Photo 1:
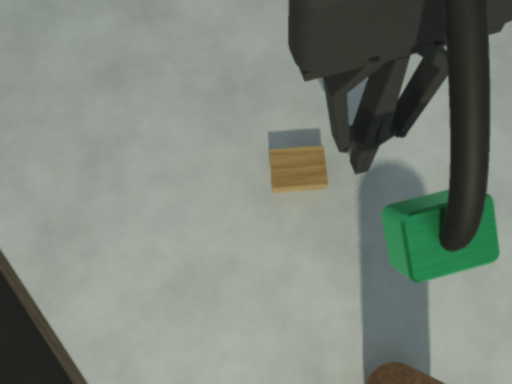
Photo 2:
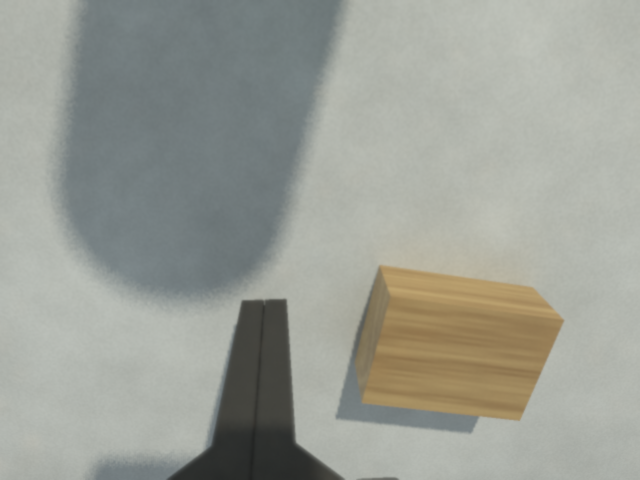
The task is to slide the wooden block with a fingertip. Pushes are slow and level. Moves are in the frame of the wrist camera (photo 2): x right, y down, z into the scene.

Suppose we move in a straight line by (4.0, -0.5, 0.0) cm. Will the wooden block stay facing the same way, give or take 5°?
No

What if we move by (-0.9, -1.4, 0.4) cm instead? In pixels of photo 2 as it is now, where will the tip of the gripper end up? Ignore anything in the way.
(233, 260)

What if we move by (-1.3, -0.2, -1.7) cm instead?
(195, 322)

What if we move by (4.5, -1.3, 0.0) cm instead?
(449, 266)
